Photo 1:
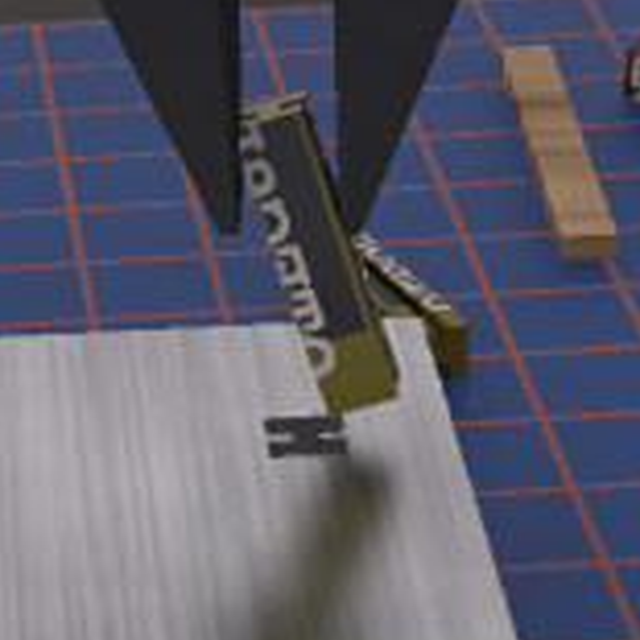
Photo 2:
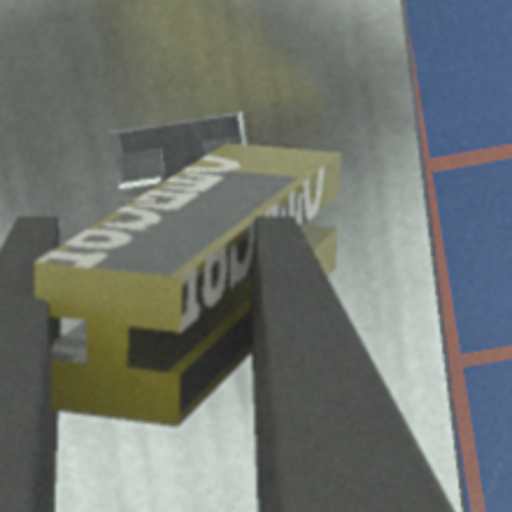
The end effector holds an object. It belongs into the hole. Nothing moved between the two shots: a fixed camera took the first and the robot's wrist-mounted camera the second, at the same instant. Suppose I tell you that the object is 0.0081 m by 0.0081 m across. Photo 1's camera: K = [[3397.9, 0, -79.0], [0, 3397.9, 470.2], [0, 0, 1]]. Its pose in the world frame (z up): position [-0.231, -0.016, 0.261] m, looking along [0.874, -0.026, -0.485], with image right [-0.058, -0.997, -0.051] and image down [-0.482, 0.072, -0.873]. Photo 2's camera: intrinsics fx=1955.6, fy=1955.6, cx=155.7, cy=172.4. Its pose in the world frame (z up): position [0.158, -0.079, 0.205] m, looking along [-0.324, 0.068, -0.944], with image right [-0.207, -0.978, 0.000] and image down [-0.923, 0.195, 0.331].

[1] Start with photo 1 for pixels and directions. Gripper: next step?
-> Tilt the object's back end 18 deg right and 8 deg toward the camera, pivoting on its tip. Roll it 9 deg counterclockwise, as seen from its back end. Move the object 7 mm left. Then slide it straight in.

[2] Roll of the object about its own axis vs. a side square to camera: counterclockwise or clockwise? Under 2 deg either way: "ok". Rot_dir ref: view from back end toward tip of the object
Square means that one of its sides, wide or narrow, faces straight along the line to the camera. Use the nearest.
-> Clockwise

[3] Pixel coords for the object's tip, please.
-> (365, 395)

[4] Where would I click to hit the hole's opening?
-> (306, 435)

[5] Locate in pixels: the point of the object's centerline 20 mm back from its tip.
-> (311, 236)

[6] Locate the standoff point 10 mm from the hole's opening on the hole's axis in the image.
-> (307, 358)

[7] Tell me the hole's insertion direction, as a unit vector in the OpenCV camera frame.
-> [0.05, 0.87, 0.48]

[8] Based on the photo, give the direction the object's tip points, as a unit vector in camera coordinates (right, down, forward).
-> [0.34, 0.89, 0.30]

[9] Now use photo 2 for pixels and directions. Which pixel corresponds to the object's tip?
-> (281, 205)

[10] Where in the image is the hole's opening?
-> (185, 184)

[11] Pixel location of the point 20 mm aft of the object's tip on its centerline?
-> (194, 274)

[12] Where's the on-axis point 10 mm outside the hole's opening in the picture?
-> (187, 234)

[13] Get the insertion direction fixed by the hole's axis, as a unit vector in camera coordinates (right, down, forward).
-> [0.00, -0.33, 0.94]

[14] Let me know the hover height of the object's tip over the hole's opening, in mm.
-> 5

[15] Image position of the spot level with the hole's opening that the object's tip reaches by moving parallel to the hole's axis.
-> (276, 180)

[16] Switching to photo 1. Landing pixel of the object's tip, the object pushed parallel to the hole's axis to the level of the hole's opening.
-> (364, 436)
